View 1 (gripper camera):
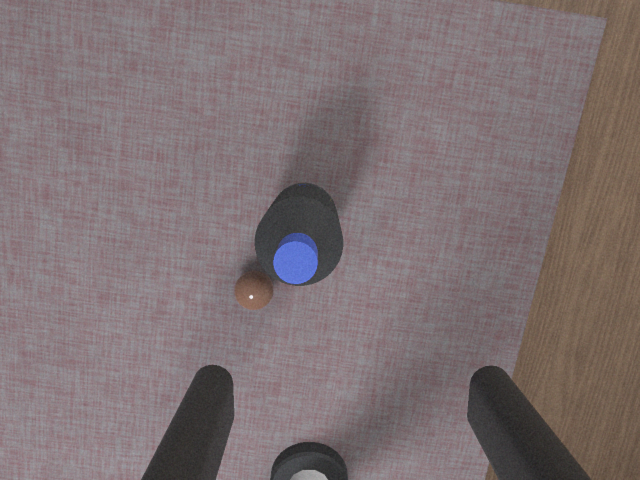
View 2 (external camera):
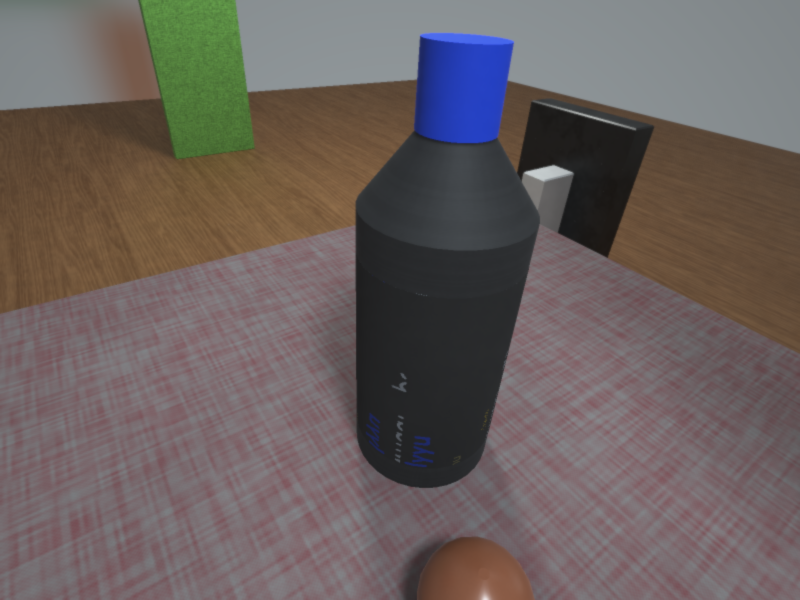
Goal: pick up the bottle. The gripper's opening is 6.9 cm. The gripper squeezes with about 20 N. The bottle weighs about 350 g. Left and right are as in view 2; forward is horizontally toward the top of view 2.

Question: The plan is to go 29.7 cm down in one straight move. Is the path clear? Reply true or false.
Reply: false
